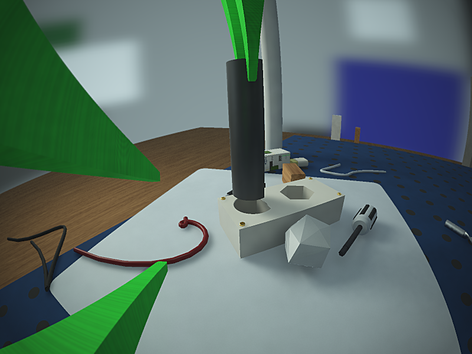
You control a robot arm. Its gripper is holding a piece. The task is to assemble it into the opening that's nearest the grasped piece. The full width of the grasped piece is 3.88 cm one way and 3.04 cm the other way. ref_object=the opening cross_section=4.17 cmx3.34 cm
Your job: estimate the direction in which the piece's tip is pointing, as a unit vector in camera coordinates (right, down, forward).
[0.04, 0.93, 0.37]
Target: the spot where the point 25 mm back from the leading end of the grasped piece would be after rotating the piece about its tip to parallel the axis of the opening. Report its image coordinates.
[250, 170]
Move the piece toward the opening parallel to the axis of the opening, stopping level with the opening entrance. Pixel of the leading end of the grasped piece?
[250, 201]
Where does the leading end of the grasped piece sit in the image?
[250, 192]
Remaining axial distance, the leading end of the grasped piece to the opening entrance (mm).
11.0 mm
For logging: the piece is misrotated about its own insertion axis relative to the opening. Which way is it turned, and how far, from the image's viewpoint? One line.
clockwise 13 degrees
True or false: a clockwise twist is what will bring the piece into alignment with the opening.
False
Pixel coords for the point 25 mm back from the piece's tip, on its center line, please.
[250, 170]
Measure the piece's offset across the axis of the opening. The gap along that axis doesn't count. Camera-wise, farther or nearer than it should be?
Farther
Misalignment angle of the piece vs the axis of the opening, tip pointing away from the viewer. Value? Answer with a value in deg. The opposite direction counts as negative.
0
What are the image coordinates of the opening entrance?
[253, 203]
